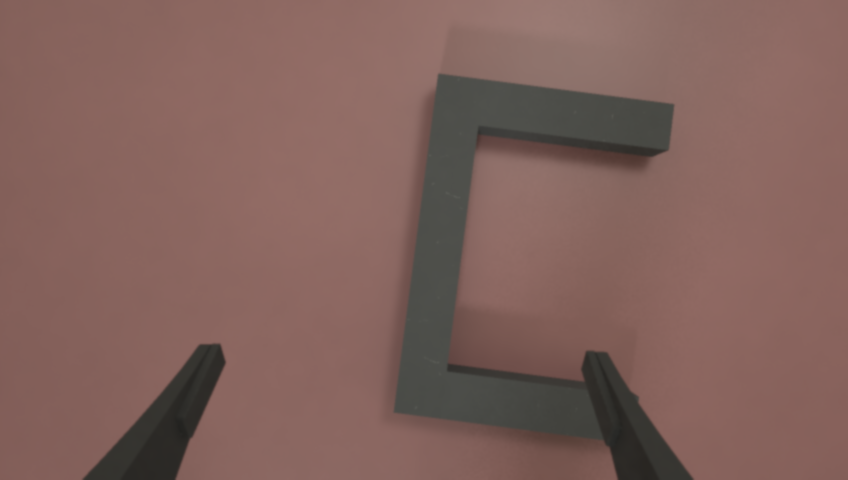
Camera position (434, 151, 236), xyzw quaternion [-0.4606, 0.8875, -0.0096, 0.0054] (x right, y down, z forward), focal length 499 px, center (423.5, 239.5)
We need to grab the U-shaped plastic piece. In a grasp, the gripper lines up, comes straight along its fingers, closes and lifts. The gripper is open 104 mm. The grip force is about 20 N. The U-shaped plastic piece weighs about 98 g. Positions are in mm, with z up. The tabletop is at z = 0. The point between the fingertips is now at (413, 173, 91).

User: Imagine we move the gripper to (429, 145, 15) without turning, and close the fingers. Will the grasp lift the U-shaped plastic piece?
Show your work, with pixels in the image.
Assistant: Open fingertips: (324, 250) and (559, 255)
Their height above the table: 15 mm
Way in: clear.
The fingers overlap it by 4 mm from their tips.
Width at the pads: 20 mm
Once gripped, the pads press on it about 10° from head-on.
Weight: about 98 g
Center of mass: (499, 252)
The pads can hold that.
Answer: Yes.

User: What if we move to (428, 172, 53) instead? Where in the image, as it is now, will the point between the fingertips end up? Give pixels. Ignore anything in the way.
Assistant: (385, 298)

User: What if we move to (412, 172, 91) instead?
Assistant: (408, 357)

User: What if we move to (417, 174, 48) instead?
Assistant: (400, 325)

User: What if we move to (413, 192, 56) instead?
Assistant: (365, 365)

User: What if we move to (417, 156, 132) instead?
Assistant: (453, 334)

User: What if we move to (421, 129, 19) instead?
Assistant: (482, 248)

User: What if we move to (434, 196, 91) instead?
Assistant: (297, 343)
